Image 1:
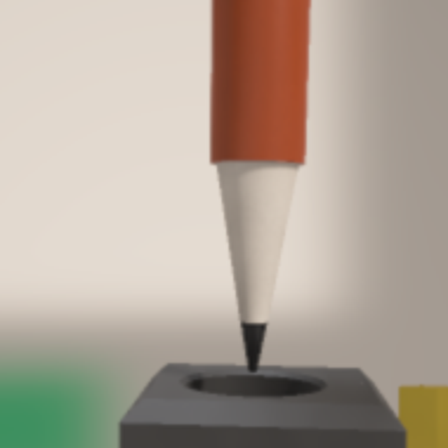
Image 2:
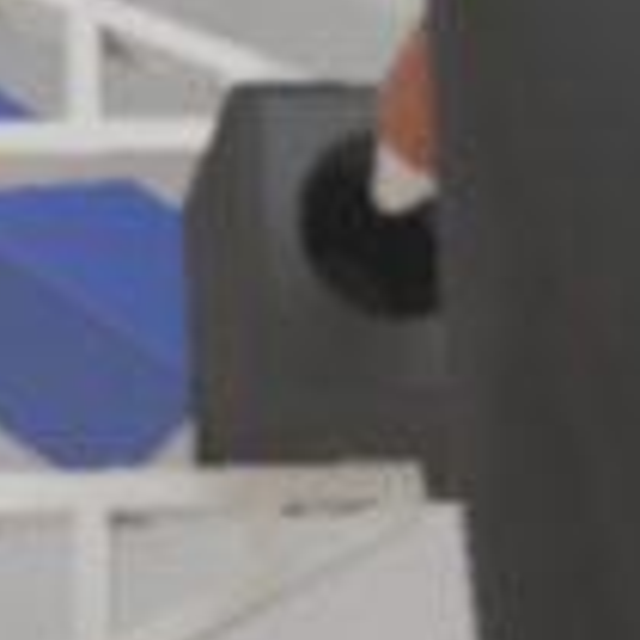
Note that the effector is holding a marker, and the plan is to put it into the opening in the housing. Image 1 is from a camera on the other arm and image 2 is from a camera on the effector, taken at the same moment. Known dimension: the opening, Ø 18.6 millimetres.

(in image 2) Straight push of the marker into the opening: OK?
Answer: Yes. It's lined up and straight, so slide it straight in.
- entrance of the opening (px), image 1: (253, 382)
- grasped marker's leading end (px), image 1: (252, 371)
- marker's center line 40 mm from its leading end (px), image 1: (259, 53)
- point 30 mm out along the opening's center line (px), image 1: (258, 153)
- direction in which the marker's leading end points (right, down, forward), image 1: [-0.01, 0.98, 0.18]
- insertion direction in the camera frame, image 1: [-0.02, 0.98, 0.18]
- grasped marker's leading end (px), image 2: (377, 215)
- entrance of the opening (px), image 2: (391, 221)
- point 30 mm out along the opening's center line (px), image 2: (467, 109)
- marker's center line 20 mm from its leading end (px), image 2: (425, 141)
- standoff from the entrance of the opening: 1.8 mm
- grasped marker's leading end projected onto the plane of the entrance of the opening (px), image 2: (374, 221)
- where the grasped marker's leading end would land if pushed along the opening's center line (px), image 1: (252, 384)
